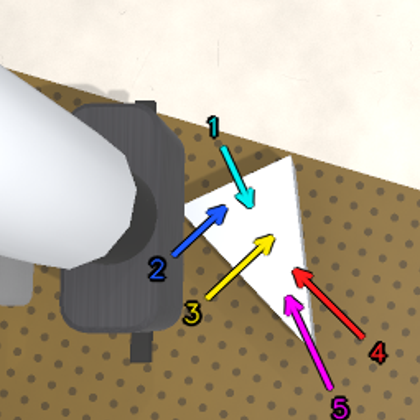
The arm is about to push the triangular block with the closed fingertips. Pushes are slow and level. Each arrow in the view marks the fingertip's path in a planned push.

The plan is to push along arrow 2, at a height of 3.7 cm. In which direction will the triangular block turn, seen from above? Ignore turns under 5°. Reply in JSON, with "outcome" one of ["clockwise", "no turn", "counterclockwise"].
{"outcome": "clockwise"}
